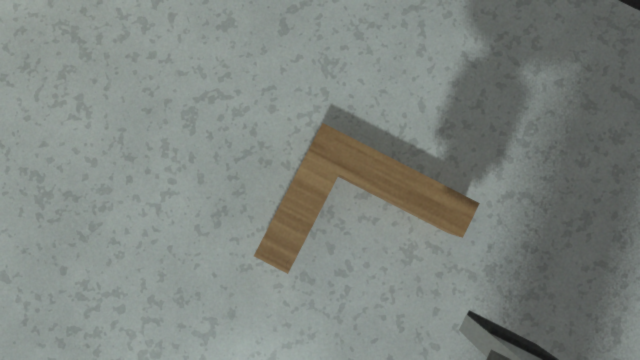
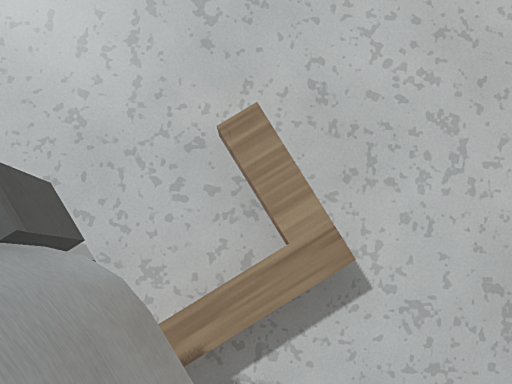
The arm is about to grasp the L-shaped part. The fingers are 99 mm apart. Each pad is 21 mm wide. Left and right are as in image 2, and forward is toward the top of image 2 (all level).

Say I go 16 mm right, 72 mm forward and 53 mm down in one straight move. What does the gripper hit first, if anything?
Nothing
